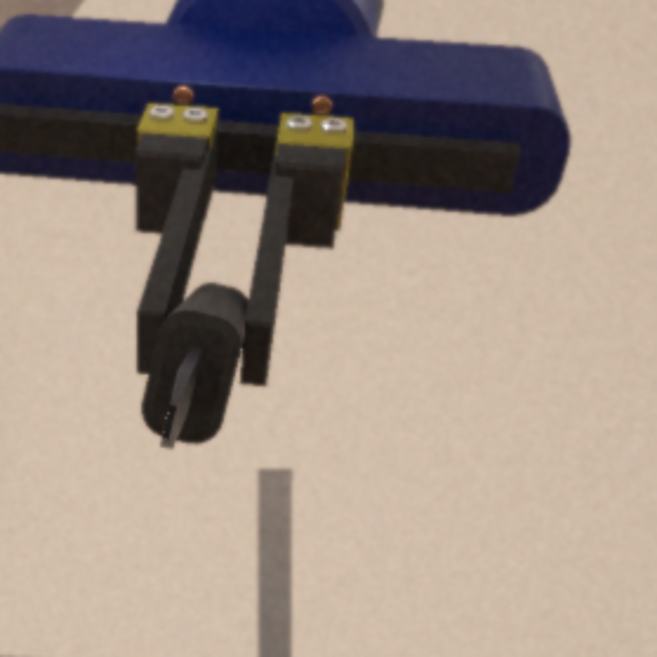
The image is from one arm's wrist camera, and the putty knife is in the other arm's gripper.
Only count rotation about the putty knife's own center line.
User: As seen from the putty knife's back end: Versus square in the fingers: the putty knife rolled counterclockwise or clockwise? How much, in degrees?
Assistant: 8.4 degrees counterclockwise
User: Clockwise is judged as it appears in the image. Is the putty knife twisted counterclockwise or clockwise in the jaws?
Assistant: clockwise
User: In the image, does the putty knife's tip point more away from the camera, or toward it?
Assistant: toward
